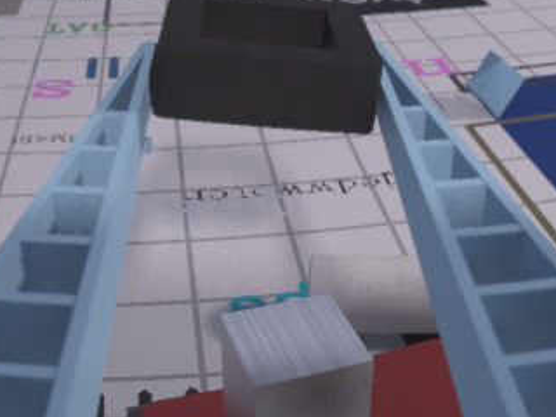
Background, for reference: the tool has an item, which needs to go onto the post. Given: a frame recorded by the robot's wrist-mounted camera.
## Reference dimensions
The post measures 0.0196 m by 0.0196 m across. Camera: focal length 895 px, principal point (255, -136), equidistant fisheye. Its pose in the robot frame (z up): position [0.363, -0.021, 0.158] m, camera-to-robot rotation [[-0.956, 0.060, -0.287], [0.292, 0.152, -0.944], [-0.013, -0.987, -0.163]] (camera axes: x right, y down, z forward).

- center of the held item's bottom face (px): (260, 86)
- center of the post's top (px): (294, 337)
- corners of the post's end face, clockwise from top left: (219, 314), (329, 292), (374, 359), (253, 387)
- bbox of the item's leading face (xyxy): [150, 44, 374, 136]
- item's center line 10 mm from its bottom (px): (267, 28)
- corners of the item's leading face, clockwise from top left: (167, 44), (348, 60), (374, 136), (150, 117)
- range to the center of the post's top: 15.1 cm
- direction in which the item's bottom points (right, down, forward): [-0.10, 0.99, 0.13]

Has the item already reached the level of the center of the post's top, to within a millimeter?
no
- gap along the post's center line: 38.7 mm
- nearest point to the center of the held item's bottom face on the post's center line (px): (295, 130)
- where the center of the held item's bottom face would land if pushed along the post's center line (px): (263, 281)

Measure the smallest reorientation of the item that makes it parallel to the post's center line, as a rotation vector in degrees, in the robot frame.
[0, 7, 0]

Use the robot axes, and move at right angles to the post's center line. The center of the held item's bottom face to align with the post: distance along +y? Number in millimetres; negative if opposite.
16.8

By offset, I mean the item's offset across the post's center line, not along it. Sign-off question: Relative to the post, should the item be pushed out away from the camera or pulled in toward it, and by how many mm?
In toward the camera, 16.0 mm

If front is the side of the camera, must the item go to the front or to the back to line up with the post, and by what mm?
To the front, 16.0 mm.

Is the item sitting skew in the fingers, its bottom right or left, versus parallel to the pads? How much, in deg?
6.1° left

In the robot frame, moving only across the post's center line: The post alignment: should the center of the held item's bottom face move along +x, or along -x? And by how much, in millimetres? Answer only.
0.0 mm

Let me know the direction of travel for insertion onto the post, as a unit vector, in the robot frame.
[0.00, 0.00, -1.00]

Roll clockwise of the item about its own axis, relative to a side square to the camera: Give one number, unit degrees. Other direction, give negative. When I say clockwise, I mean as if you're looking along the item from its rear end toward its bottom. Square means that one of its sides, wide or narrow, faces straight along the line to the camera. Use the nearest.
-3.8

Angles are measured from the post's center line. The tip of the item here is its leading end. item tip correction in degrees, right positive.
6.5

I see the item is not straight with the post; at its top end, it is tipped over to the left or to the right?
It is tipped to the right.

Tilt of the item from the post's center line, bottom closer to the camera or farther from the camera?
closer

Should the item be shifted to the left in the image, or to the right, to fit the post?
It should be shifted to the right.

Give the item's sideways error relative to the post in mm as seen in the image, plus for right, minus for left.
-5.2 mm

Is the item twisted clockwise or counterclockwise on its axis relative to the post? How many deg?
15.9° clockwise
